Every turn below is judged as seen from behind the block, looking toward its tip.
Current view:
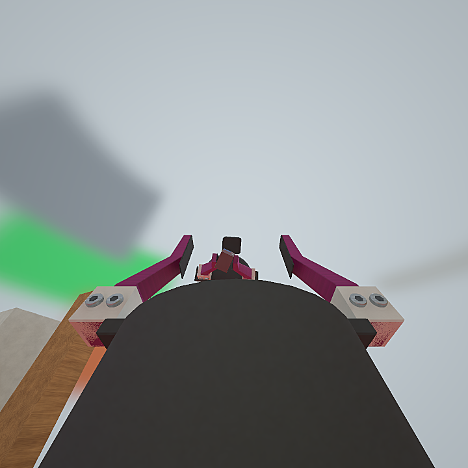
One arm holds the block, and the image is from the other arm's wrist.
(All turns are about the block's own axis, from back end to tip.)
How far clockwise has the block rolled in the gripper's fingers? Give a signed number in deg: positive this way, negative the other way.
-20
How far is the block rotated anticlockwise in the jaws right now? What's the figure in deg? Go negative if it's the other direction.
20
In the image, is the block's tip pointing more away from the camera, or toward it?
Toward
